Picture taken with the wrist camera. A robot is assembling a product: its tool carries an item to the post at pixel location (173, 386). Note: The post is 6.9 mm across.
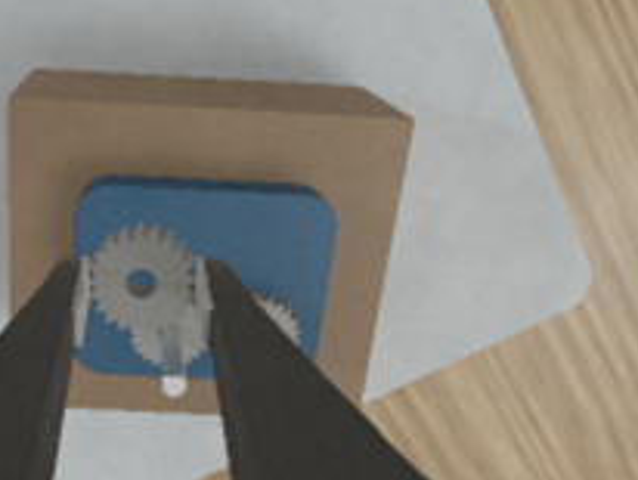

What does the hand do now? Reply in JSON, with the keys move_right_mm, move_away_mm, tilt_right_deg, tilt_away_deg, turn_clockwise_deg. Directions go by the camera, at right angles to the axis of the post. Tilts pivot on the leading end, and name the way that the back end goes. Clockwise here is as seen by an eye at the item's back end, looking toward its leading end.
{"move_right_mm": 6.4, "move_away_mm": 38.9, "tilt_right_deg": 5, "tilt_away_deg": 4, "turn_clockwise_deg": 0}
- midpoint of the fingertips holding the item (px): [142, 273]
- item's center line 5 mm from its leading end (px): [142, 280]
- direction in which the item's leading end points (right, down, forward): [0.09, -0.30, 0.95]
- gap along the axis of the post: 9.8 mm
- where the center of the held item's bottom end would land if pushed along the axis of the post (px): [143, 257]
